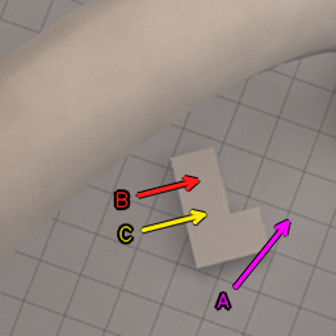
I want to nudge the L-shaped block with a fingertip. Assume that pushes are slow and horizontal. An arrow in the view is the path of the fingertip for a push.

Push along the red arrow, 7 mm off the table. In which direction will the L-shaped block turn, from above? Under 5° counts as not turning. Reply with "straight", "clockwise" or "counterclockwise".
clockwise
